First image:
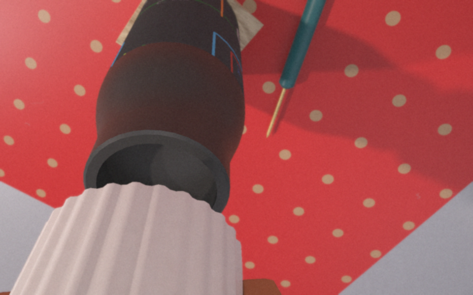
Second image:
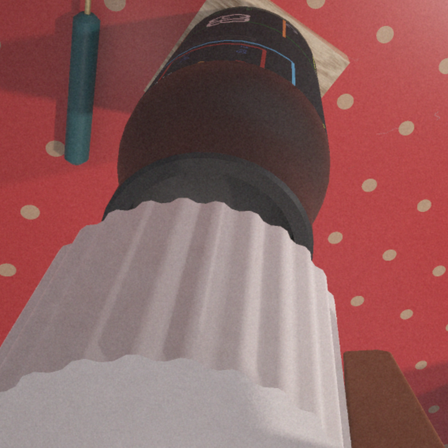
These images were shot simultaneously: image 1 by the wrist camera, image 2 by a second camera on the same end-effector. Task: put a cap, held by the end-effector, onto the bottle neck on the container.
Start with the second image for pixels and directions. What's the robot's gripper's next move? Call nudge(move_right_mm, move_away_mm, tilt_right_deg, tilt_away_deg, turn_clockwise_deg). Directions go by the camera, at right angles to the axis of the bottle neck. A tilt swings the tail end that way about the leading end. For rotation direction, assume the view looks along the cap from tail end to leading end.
nudge(0.0, 0.3, -1, -1, 0)
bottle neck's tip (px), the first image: (157, 191)
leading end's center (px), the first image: (144, 255)
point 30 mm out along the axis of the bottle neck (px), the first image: (137, 291)
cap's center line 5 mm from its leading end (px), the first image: (140, 274)
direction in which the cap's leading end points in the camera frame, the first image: [-0.01, -0.58, 0.81]
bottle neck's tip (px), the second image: (207, 251)
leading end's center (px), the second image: (190, 325)
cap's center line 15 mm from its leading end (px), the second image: (173, 405)
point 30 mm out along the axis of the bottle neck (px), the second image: (180, 371)
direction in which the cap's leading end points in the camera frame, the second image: [-0.07, -0.41, 0.91]
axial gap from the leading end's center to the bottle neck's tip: 20.8 mm
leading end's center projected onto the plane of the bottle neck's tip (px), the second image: (207, 249)
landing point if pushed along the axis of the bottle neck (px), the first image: (157, 191)
